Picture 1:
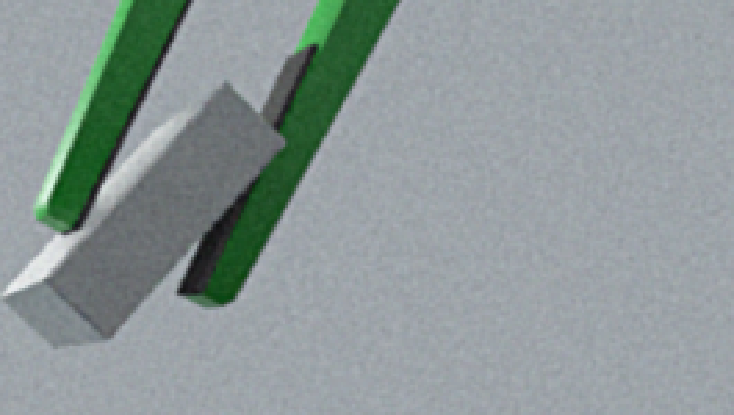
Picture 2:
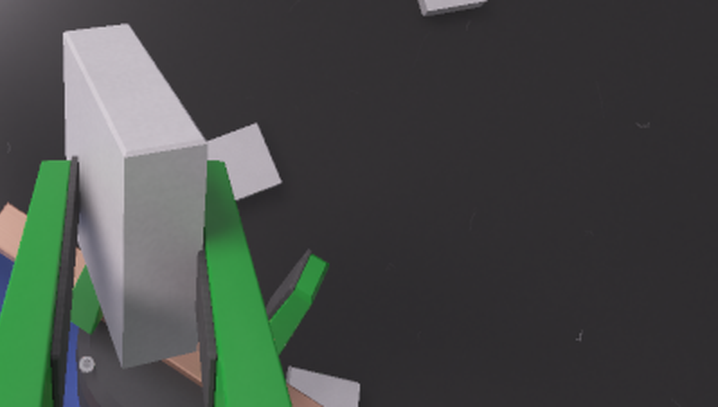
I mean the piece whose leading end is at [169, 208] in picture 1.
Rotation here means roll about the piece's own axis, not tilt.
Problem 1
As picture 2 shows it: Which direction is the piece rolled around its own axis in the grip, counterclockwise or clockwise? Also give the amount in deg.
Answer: counterclockwise, 17°
